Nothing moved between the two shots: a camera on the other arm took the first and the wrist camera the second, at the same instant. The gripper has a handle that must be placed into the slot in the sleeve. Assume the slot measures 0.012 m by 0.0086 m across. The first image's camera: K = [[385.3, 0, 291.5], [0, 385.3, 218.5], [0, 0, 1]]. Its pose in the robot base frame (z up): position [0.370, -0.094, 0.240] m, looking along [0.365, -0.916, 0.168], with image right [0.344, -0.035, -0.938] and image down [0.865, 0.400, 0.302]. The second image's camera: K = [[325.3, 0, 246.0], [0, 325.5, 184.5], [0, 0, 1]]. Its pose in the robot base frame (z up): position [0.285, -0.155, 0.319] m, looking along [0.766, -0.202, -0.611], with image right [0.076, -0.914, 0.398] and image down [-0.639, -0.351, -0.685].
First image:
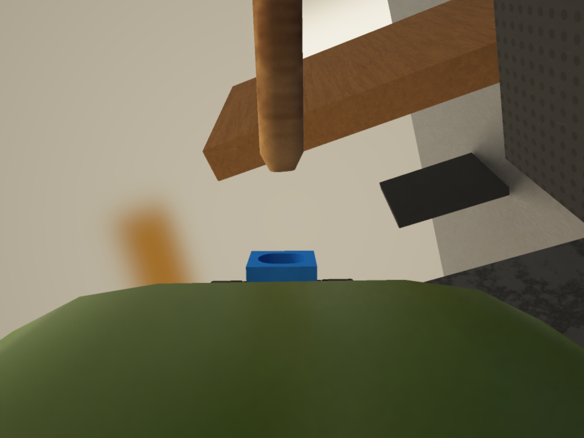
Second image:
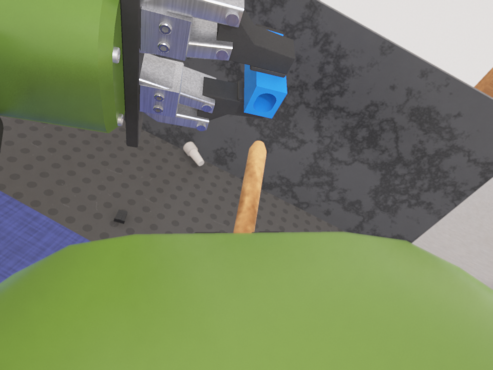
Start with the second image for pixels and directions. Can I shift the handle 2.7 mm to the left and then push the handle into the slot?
Not yet. That move goes the wrong way. Swing the handle's rear end 8 degrees to the right and 4 degrees away from the viewer, pivoting on its leading end. Turn it 17 degrees clockwise, as seen from its rear end. Move the handle 2.7 mm to the right. Then push it straight in.
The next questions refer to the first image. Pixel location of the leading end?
[282, 169]
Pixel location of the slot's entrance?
[282, 258]
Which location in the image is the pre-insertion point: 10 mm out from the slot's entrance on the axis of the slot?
[281, 218]
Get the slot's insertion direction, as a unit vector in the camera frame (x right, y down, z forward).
[0.01, 0.98, 0.20]
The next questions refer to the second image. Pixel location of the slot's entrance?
[264, 103]
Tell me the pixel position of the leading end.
[258, 145]
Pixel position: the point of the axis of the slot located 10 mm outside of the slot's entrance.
[265, 121]
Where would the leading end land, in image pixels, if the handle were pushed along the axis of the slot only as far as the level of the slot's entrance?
[258, 102]
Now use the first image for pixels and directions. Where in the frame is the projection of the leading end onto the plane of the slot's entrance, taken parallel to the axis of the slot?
[283, 261]
